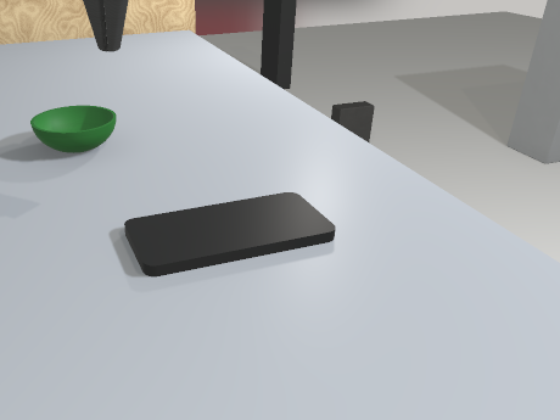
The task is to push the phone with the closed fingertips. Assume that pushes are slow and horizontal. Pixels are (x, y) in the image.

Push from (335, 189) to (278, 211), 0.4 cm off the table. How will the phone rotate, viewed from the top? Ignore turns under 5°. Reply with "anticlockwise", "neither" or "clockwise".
neither
